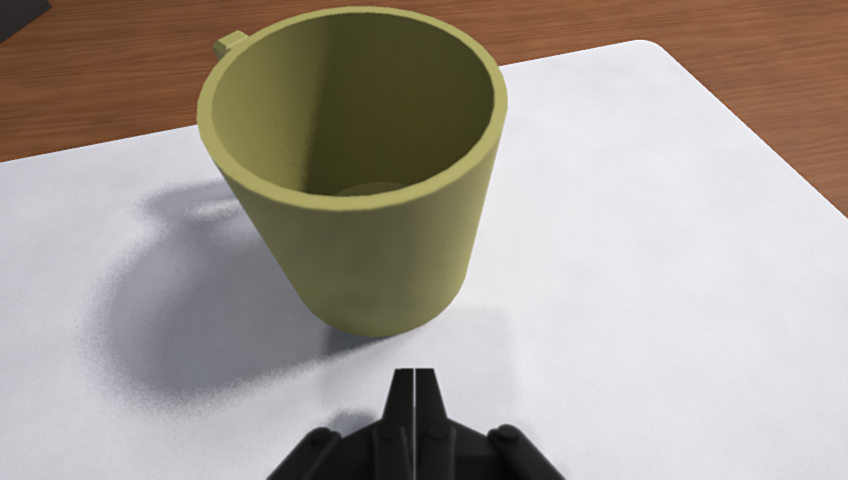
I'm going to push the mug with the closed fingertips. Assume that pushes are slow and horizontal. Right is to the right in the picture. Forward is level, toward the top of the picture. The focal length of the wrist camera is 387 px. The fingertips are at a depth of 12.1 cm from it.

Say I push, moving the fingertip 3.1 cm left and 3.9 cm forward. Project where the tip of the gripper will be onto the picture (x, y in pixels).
(332, 273)

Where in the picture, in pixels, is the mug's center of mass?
(362, 192)

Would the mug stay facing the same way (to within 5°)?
No
